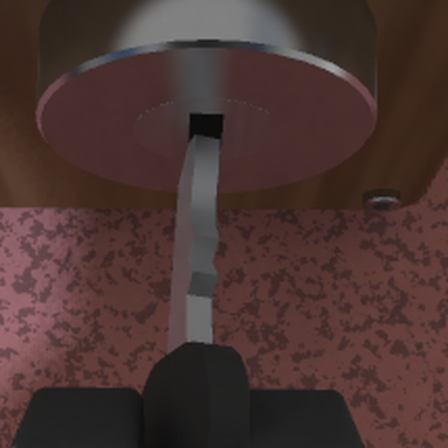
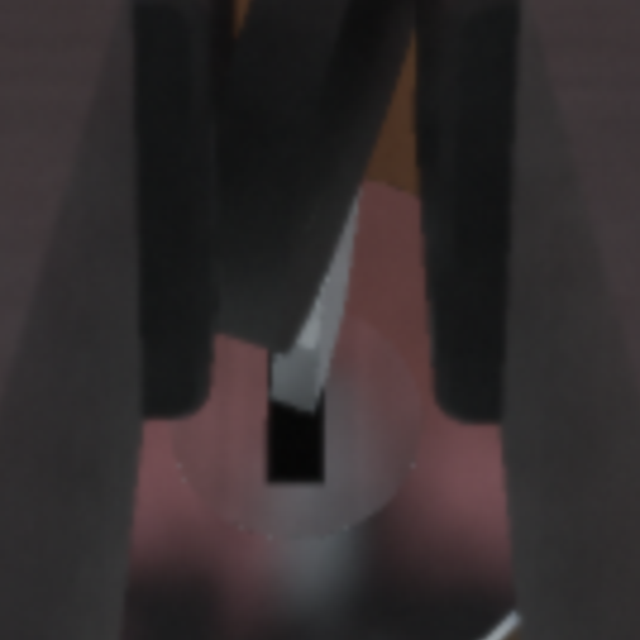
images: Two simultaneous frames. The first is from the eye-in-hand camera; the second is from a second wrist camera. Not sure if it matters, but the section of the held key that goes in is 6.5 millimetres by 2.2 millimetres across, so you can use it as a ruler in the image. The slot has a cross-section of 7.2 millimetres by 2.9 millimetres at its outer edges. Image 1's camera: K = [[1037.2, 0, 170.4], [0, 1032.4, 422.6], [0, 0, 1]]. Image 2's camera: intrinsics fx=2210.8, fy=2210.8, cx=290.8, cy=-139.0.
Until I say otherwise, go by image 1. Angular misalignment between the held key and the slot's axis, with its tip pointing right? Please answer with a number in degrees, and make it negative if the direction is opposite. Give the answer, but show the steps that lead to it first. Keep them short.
Tip at [204, 141]
20 mm back along its center line: [189, 363]
If it were straight, that would be at [202, 363]
The difference has a component of 13.3 px left
At about 11.83 px/mm, that's 13.3 / 11.83 = 1.1 mm
Its tail end leans asin(1.1 / 20) = 3° that way, so its tip points right
=> 3
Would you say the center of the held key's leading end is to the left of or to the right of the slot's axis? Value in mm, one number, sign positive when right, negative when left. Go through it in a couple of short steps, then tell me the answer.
Tip at [204, 141], slot at [205, 131]
Gap along the axis ≈ 0.2 mm
Pushed straight in, it lands at [204, 138]
Its miss has a component of 1.5 px left
Scale that way ≈ 11.51 px/mm
Offset = 1.5 / 11.51 = 0.1 mm
=> -0.1
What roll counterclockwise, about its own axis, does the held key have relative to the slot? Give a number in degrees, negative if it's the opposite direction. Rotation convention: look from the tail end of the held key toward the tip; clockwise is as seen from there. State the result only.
-18
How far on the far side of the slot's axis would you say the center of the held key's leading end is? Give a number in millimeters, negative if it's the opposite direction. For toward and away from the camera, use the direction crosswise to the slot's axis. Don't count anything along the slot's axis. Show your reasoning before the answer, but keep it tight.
Image 1: tip at [204, 141], slot at [205, 131]
Image 2: tip at [298, 388], slot at [295, 416]
Let g be the gap along the axis, d the offset away from image 1's camera, and s the offset to the right in image 1
s ≈ -0.1 mm
In image 1 it looks 0.8 mm out along the axis: 0.91 g + 0.42 d = 0.8
In image 2 it looks 1.4 mm out along the axis: 0.44 g + 0.9 d + 0.01 s = 1.4
Solving: g = 0.2 mm, d = 1.5 mm
=> 1.5
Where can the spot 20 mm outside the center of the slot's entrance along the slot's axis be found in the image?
[204, 357]
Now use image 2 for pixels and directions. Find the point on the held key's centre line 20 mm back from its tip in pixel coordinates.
[322, 173]
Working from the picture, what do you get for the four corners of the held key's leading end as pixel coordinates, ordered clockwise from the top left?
[283, 364], [325, 378], [313, 412], [270, 398]
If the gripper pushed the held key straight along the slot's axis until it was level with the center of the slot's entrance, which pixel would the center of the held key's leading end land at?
[298, 390]
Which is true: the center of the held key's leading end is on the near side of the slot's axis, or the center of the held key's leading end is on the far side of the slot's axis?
Far side
